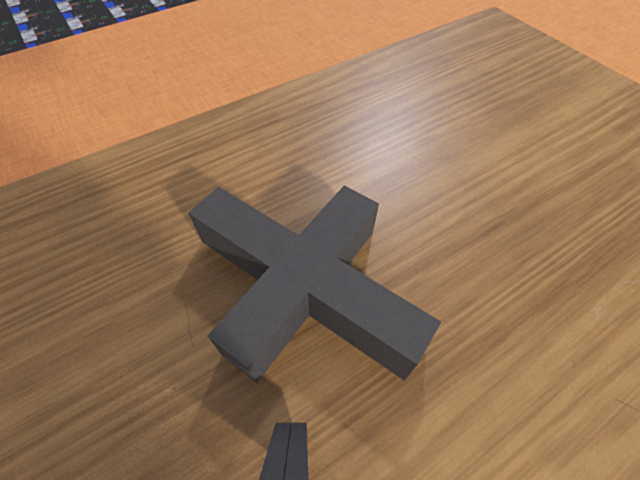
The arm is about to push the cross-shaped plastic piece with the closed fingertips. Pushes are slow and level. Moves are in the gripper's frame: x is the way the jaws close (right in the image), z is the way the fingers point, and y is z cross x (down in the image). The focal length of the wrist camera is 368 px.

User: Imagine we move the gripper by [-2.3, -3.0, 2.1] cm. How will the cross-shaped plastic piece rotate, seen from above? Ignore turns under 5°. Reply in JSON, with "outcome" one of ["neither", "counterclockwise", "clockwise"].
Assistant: {"outcome": "clockwise"}

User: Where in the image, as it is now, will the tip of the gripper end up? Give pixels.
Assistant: [240, 345]

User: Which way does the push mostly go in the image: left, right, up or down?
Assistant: up

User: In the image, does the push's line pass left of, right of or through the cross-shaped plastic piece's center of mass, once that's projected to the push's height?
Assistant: Left of it

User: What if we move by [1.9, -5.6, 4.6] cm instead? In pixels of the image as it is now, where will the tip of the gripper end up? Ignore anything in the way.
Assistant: [334, 276]
